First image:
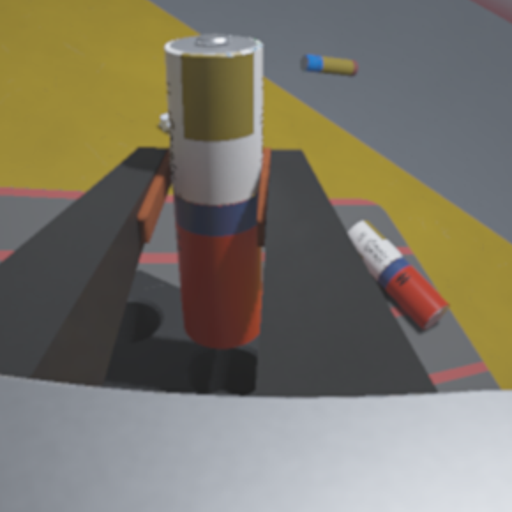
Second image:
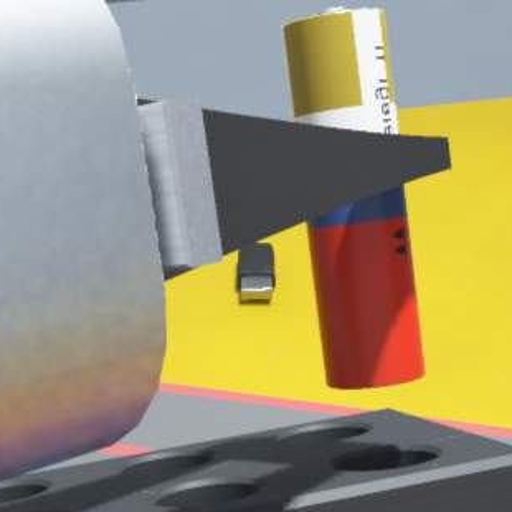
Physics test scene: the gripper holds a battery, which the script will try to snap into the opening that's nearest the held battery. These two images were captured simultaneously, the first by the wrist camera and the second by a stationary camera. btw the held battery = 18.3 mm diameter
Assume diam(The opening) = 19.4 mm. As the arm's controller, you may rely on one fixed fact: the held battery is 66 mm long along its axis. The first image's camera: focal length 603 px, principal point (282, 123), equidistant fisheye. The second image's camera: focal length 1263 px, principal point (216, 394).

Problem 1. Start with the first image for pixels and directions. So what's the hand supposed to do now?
It's lined up and straight, so slide it straight in.
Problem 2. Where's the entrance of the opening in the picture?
(225, 369)
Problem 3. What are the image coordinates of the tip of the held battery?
(223, 324)
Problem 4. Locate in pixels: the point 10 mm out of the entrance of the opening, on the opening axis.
(223, 338)
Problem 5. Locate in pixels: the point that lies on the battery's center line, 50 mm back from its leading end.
(215, 119)
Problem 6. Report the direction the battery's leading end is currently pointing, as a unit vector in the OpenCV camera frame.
[-0.01, 0.94, 0.33]
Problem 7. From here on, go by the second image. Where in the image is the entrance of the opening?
(385, 457)
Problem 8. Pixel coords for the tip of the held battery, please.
(376, 381)
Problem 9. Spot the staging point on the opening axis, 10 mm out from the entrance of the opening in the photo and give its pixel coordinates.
(378, 404)
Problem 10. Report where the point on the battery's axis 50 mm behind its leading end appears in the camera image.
(342, 104)
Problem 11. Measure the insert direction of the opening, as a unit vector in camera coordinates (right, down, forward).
[0.14, 0.98, 0.14]
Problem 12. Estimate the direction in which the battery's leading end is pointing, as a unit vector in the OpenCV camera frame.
[0.14, 0.98, 0.14]
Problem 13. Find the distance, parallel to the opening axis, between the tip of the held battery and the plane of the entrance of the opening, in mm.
14 mm
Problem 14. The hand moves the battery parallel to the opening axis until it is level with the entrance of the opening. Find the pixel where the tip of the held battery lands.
(385, 457)
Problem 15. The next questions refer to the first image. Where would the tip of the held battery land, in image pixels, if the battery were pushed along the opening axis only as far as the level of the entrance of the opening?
(225, 369)
